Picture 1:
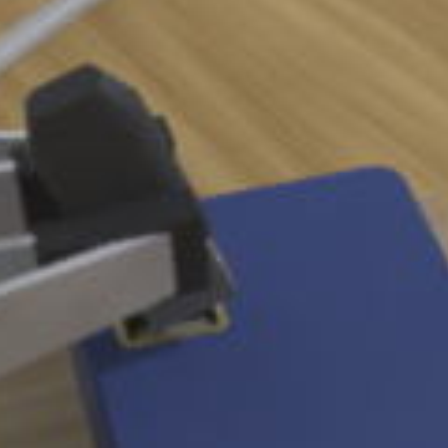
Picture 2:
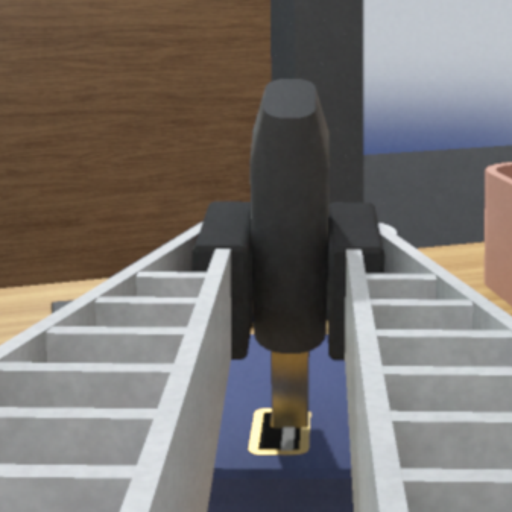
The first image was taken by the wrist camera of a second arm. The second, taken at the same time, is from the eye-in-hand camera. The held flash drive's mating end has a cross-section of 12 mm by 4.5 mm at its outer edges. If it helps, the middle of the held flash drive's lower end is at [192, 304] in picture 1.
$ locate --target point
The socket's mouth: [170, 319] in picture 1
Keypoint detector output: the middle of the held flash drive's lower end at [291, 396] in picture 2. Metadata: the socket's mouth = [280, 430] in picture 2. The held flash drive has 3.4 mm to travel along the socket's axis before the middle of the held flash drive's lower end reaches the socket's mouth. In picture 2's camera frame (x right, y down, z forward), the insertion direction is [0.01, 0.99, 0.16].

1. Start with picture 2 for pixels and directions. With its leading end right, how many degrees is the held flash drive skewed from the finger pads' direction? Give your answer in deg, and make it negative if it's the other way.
0
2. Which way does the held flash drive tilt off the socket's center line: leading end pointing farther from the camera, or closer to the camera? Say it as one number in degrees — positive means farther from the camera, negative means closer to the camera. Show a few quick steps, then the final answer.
If it were straight, the held flash drive would be seen about 70° from end-on
It's seen about 50° from end-on
Its upper end leans 70 - 50 = 20° closer to the camera, so its leading end points farther from the camera
Final answer: 20
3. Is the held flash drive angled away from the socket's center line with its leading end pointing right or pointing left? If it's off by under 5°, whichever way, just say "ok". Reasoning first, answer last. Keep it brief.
Leading end at [291, 396]
30 mm back along its center line: [290, 187]
If it were straight, that would be at [288, 157]
The difference has a component of 1.0 px right
At about 8.62 px/mm, that's 1.0 / 8.62 = 0.1 mm
Its upper end leans asin(0.1 / 30) = 0° that way
Final answer: ok
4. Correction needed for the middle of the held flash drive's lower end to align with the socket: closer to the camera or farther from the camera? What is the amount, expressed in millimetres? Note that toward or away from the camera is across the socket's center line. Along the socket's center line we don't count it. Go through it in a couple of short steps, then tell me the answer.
Picture 2: leading end at [291, 396], socket at [280, 430]
Picture 1: leading end at [192, 304], socket at [170, 319]
Let g be the gap along the axis, d the offset away from picture 2's camera, and s the offset to the right in picture 2
s ≈ 1.3 mm
In picture 2 it looks 4.2 mm out along the axis: 0.93 g + 0.37 d = 4.2
In picture 1 it looks 3.1 mm across the axis (right is positive): 0.97 d + 0.22 s = 3.1
Solving: g = 3.4 mm, d = 2.9 mm
Final answer: Closer, 2.9 mm
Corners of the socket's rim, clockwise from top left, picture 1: [120, 315], [211, 298], [220, 323], [128, 342]
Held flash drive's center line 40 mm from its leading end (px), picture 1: [66, 97]
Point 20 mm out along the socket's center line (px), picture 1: [163, 207]
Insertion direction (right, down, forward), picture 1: [0.10, 0.79, 0.61]
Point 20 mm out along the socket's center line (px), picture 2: [278, 271]
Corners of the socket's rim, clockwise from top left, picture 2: [263, 411], [302, 411], [299, 451], [257, 450]
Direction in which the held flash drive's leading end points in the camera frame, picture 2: [0.00, 0.87, 0.49]
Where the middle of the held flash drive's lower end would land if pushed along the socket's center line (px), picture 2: [291, 421]
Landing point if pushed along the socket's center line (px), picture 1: [193, 321]
